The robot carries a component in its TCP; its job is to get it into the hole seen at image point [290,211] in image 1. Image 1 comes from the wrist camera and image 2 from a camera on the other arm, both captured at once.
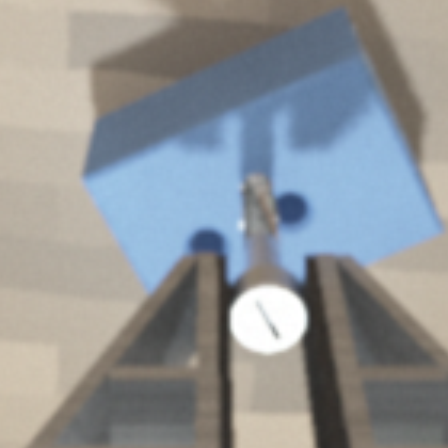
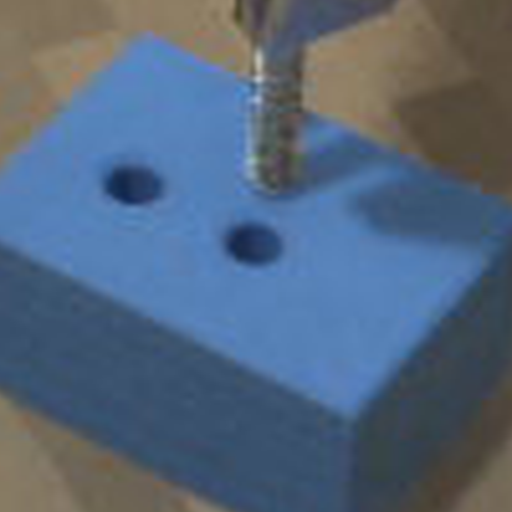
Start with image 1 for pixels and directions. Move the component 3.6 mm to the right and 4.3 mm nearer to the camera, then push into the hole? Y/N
No. That move goes the wrong way. Shift the component 3.6 mm to the right and 4.3 mm further from the camera. Then slide it straight in.
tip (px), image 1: (257, 188)
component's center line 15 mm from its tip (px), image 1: (262, 254)
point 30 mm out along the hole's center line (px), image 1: (310, 363)
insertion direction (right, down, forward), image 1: [0.00, -0.33, 0.94]
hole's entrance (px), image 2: (255, 237)
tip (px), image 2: (271, 175)
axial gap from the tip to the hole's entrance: 1.3 mm
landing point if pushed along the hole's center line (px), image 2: (270, 187)
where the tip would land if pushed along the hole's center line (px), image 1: (256, 183)
